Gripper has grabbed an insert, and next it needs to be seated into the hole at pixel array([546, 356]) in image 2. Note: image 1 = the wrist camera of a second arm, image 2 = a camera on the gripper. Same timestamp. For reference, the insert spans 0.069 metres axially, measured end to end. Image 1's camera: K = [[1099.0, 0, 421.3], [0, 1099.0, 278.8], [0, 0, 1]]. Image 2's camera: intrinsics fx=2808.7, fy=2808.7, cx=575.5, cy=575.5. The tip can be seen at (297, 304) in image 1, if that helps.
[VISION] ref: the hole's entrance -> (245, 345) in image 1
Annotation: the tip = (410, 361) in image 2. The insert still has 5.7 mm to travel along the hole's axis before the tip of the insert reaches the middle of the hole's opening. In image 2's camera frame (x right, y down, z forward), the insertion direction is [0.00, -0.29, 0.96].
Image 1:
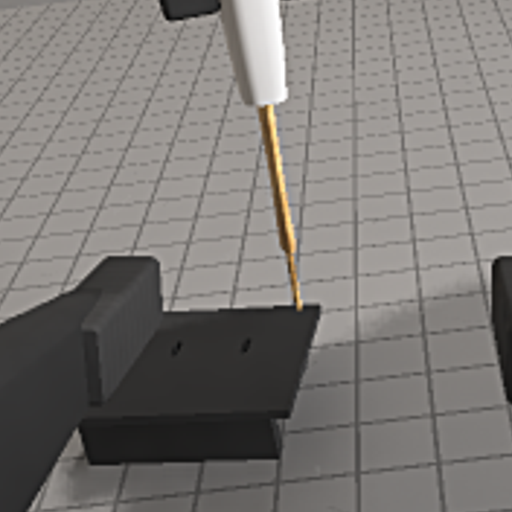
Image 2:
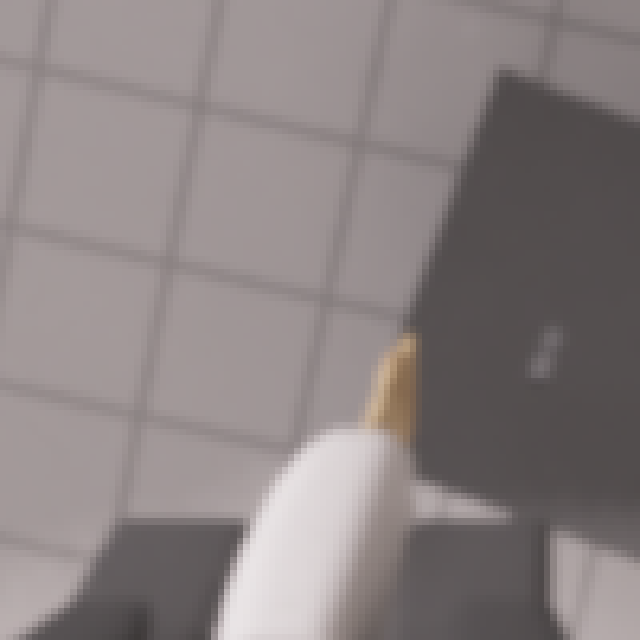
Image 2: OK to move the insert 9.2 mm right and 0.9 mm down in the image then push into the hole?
Not yet. Twist the insert 21 degrees clockwise, as seen from its rear end. Then make that move, and guide it straight in.

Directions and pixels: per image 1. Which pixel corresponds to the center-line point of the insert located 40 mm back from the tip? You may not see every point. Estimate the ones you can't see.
(256, 56)

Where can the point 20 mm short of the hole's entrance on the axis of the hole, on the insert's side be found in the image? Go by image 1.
(220, 234)

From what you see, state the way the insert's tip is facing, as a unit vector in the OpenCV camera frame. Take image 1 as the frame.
[0.09, 0.88, 0.47]

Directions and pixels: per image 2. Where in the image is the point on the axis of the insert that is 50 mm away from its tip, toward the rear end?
(330, 590)

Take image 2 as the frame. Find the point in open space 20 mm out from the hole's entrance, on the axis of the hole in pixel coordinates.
(541, 424)

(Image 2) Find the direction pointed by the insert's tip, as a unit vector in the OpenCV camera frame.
[0.03, -0.31, 0.95]

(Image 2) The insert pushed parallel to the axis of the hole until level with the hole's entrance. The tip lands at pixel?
(415, 343)

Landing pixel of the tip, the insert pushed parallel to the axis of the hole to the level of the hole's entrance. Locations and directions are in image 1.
(303, 334)
